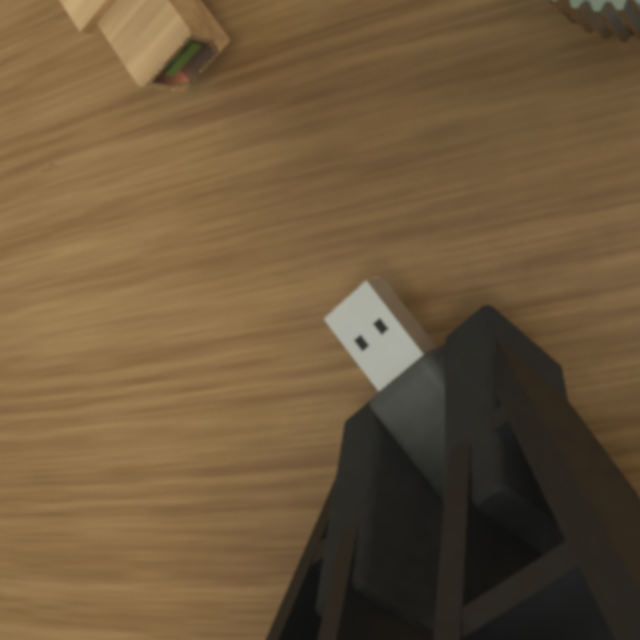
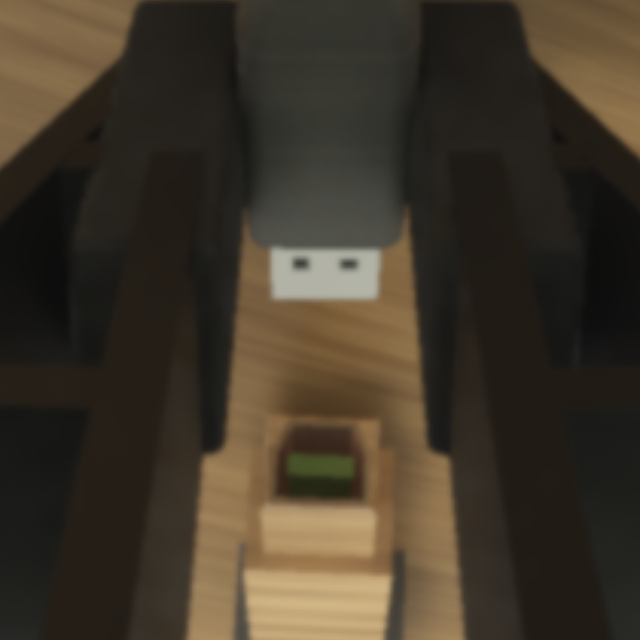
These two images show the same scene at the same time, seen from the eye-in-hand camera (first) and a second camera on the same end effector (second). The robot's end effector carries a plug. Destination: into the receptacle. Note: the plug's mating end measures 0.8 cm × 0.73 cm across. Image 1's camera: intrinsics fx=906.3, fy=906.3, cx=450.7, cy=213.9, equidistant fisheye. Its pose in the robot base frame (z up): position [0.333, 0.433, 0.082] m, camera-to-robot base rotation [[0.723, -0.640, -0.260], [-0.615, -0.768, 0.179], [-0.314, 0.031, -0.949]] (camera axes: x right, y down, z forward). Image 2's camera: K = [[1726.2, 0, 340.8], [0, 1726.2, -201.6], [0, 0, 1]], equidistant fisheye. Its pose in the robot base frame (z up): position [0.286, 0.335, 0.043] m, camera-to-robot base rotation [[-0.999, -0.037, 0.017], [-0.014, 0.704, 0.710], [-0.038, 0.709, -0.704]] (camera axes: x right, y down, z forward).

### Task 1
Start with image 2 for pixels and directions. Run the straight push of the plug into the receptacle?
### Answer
Not yet. Roll the plug 2° clockwise, as seen from its tail end. Then slide it straight in.

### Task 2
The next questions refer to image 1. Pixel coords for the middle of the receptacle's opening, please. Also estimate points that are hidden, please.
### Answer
(186,64)

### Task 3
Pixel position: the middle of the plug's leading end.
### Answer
(356,294)

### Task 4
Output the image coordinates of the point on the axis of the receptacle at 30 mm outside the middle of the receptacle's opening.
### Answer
(306,228)

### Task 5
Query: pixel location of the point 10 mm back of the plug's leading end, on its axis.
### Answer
(403,356)

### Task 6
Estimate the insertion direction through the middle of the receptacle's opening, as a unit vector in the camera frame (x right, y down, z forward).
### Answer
[-0.61, -0.77, 0.18]

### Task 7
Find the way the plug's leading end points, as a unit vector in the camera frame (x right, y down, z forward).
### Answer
[-0.61, -0.77, 0.18]

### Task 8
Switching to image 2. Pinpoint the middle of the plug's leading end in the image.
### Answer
(324,259)

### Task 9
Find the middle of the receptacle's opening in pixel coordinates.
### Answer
(320,462)

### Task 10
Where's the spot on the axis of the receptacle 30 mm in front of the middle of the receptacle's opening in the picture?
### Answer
(322,325)

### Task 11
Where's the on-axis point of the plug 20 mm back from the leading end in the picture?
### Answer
(326,116)

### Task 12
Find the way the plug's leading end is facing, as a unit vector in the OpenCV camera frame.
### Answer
[-0.01, 0.70, 0.71]

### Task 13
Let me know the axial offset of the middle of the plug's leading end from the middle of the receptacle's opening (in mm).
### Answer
41

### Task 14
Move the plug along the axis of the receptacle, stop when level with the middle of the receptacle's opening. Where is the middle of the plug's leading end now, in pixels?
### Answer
(322,460)

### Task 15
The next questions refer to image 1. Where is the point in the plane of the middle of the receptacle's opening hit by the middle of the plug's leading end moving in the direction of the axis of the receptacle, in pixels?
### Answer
(186,64)
